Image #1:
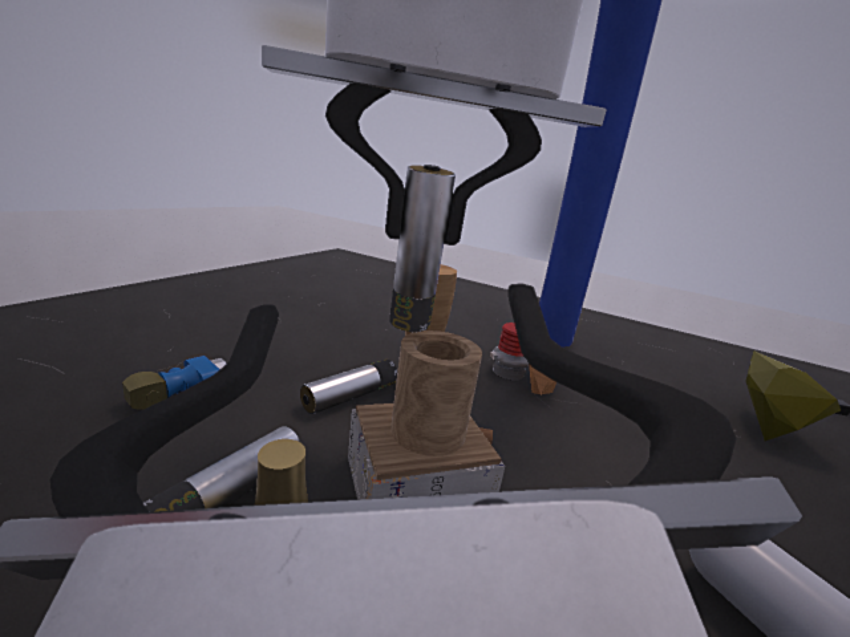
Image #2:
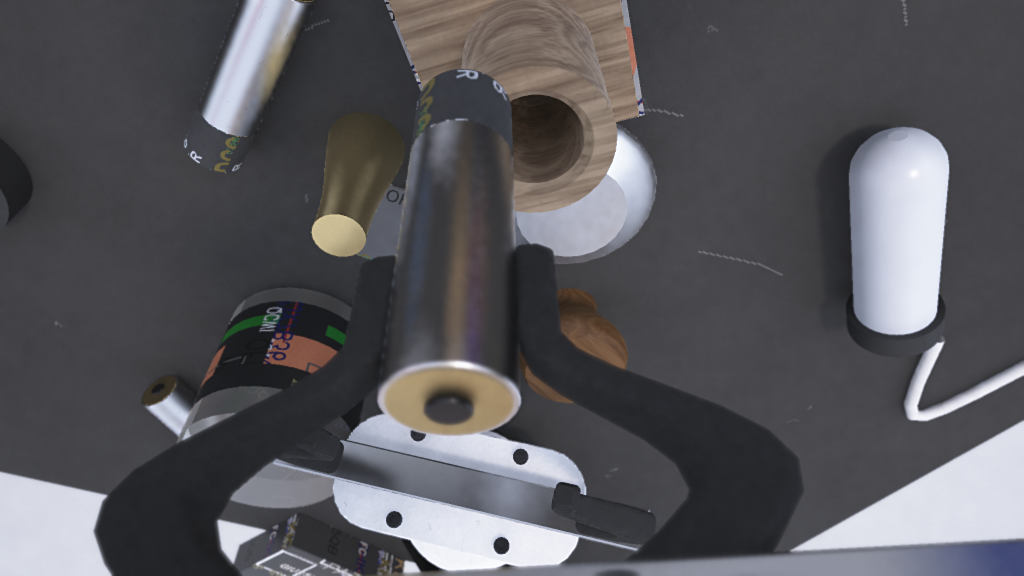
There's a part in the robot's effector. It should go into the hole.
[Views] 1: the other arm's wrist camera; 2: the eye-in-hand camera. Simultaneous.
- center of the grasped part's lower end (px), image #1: [409, 322]
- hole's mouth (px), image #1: [441, 346]
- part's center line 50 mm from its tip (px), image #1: [425, 210]
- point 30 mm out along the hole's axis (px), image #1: [452, 279]
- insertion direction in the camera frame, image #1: [-0.13, 0.93, 0.34]
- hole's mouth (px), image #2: [535, 145]
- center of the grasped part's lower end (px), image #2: [464, 110]
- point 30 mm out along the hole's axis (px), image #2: [542, 231]
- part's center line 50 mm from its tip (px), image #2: [454, 312]
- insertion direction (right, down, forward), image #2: [-0.01, -0.67, 0.74]
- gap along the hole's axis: 5.4 mm
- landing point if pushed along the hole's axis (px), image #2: [465, 98]
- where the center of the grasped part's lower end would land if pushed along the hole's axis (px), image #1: [408, 333]

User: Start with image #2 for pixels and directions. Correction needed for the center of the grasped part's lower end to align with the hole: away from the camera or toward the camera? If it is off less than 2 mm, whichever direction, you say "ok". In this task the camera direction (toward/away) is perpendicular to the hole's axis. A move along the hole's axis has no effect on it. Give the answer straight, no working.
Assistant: away

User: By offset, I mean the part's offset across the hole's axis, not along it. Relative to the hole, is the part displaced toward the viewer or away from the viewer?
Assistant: Toward the viewer

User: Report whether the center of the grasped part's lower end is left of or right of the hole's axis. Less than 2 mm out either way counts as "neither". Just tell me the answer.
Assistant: left

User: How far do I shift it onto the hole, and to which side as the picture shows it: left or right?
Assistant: 14.4 mm to the right

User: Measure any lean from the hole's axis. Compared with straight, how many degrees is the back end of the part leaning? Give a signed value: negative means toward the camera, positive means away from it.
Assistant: +7°

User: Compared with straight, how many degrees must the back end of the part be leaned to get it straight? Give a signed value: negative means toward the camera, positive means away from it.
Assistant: -7°

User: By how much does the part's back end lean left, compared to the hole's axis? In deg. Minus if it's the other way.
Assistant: 0

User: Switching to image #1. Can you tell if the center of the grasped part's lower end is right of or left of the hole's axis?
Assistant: left

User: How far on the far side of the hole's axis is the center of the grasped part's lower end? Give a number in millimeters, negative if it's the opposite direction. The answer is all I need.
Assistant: +9.3

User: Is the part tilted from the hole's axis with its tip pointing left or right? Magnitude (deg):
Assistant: left, 1 deg

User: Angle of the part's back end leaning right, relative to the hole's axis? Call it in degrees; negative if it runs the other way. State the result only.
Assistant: +1
